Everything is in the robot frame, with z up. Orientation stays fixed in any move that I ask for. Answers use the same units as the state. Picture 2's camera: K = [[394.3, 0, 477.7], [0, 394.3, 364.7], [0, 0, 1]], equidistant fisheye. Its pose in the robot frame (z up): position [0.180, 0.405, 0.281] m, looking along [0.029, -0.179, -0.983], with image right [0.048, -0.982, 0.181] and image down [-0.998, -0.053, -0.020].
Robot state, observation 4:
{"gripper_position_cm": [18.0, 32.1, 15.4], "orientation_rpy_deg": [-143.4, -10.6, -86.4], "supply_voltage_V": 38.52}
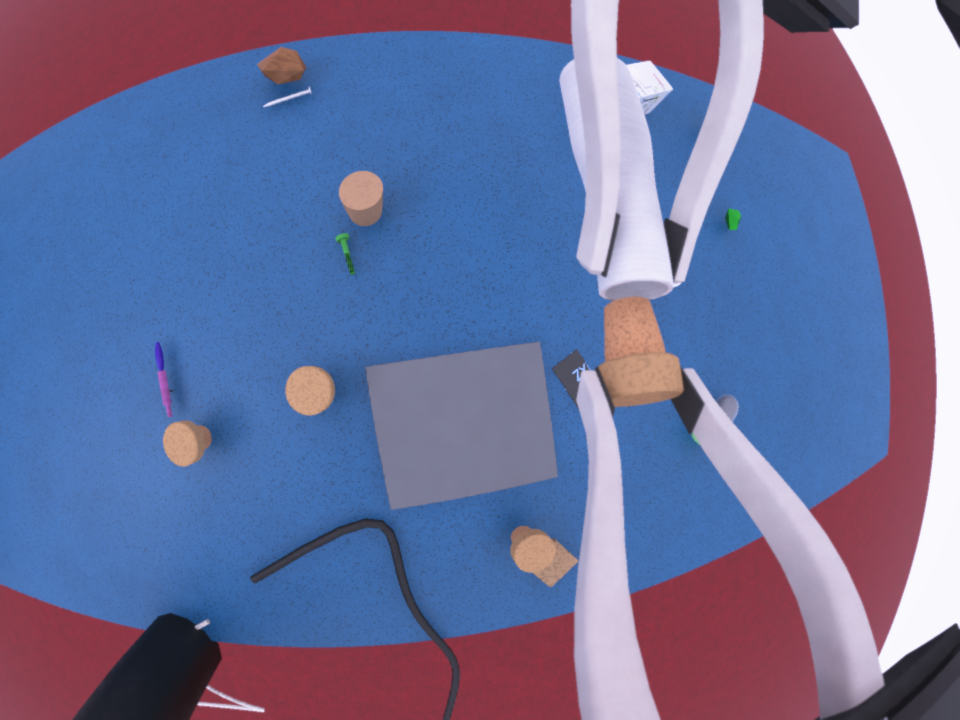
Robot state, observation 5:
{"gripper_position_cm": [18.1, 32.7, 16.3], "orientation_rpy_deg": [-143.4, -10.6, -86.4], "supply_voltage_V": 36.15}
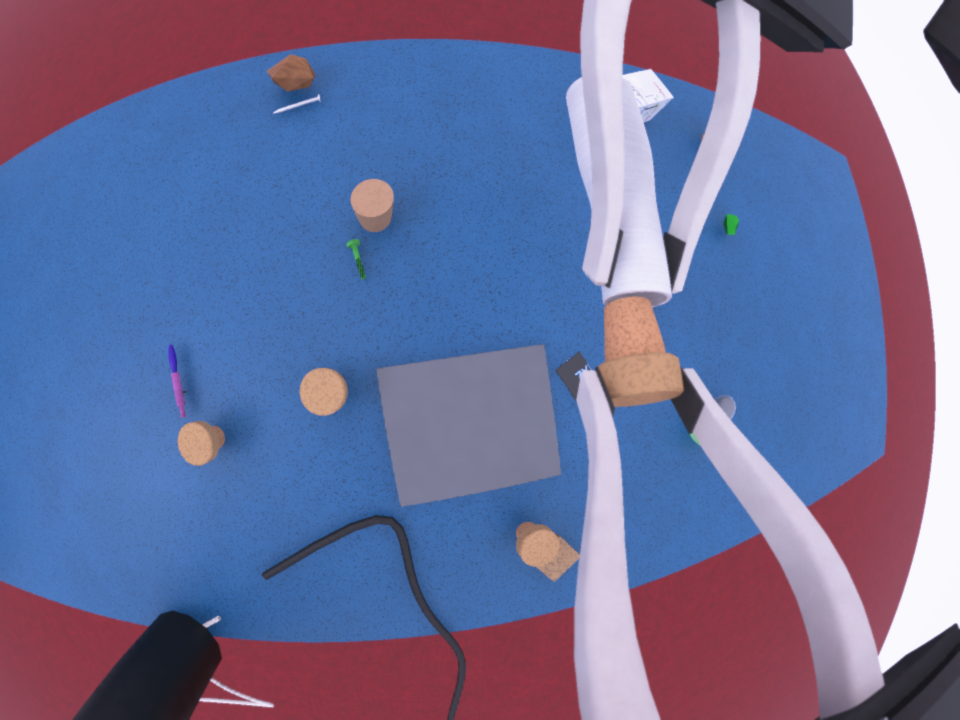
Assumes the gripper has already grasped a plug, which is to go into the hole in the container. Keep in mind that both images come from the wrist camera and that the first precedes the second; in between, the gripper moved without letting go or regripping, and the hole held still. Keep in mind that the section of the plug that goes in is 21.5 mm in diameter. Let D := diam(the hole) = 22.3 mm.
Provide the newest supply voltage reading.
36.15 V
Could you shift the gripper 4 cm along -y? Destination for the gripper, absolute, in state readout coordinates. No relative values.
[18.1, 28.7, 16.3]
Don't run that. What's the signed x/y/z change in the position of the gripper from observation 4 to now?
[0.1, 0.6, 0.9]
